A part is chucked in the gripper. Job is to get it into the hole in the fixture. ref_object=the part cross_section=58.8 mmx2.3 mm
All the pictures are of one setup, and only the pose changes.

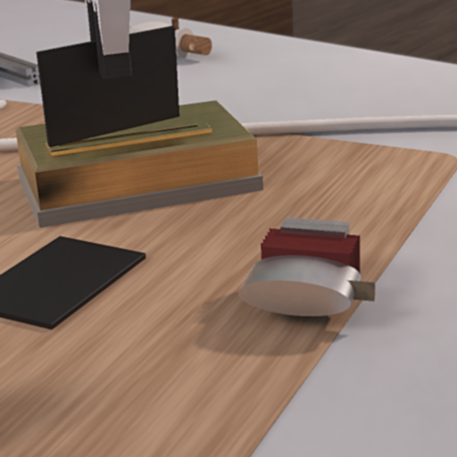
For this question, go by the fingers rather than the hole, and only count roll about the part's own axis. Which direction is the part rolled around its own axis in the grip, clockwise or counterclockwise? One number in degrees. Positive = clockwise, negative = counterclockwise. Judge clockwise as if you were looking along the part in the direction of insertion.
-12

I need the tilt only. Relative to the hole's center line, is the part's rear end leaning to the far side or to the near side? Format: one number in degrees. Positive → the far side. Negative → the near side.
-5
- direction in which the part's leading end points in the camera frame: [-0.02, 0.84, 0.54]
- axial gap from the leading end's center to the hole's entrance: 3 mm

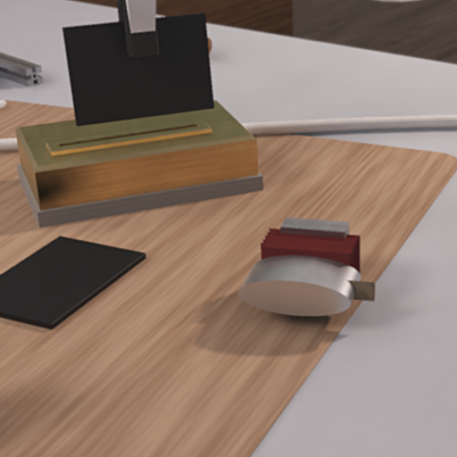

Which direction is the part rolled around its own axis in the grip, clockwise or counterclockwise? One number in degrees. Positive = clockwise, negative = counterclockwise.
0

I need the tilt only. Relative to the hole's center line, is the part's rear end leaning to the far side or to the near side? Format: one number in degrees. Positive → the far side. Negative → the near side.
8
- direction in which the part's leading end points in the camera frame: [0.06, 0.94, 0.34]
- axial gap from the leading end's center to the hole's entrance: 7 mm

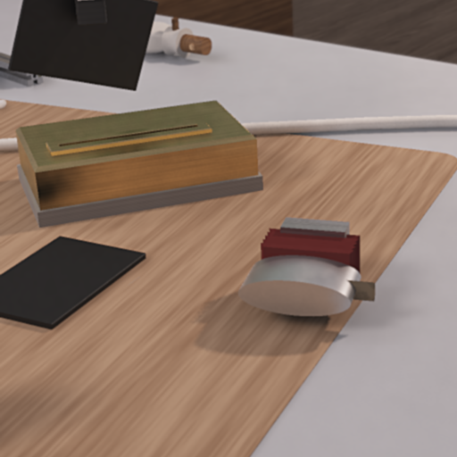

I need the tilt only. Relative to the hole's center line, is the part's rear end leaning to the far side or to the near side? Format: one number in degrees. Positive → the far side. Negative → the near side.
5
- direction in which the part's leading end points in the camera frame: [-0.29, 0.91, 0.30]
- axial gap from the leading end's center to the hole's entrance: 20 mm

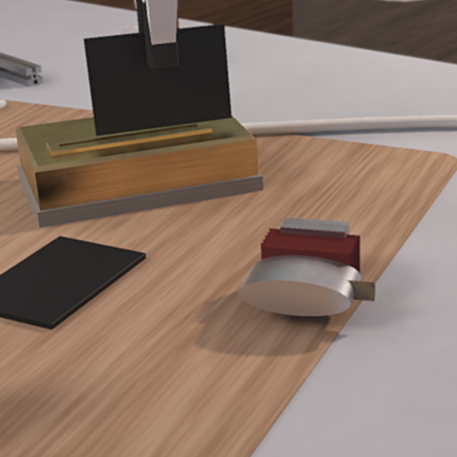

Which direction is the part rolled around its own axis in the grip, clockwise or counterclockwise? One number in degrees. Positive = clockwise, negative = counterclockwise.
0

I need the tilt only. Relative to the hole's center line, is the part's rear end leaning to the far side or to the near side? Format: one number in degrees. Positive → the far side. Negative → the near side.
6
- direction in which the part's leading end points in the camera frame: [0.05, 0.93, 0.37]
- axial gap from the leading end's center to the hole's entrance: 2 mm

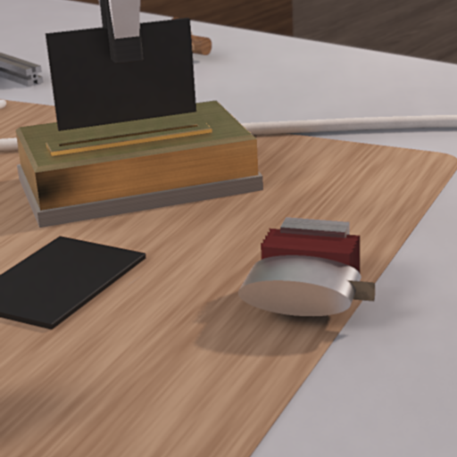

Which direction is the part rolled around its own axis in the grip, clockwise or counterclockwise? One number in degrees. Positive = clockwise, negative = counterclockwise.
0

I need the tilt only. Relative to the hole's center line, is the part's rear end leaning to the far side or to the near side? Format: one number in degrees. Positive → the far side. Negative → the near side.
0
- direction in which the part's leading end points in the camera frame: [0.01, 0.89, 0.46]
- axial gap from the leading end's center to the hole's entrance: 6 mm

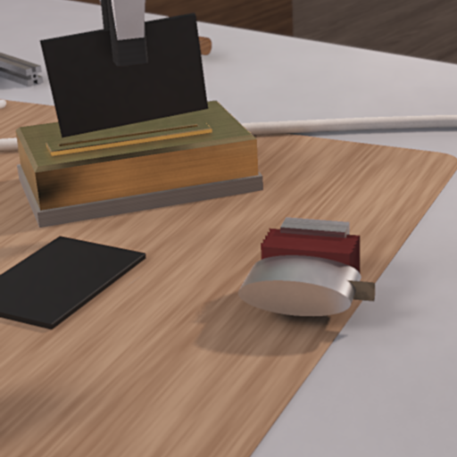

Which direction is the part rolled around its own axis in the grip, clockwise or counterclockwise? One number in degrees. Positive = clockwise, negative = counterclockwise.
5

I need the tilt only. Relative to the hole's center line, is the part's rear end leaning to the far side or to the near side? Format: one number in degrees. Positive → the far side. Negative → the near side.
-8
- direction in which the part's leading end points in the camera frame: [0.06, 0.80, 0.59]
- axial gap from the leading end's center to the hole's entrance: 14 mm
